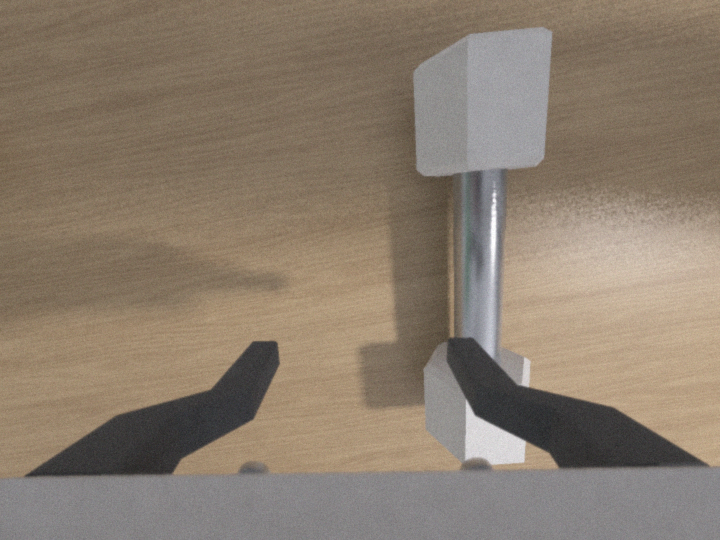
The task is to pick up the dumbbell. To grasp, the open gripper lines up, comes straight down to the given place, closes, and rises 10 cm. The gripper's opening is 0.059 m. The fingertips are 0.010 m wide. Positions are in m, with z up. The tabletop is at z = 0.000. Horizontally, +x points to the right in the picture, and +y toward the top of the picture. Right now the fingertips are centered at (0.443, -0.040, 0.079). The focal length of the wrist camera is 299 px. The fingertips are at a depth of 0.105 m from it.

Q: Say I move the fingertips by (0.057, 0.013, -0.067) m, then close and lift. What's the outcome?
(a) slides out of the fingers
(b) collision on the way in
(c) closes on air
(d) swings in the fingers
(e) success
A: e
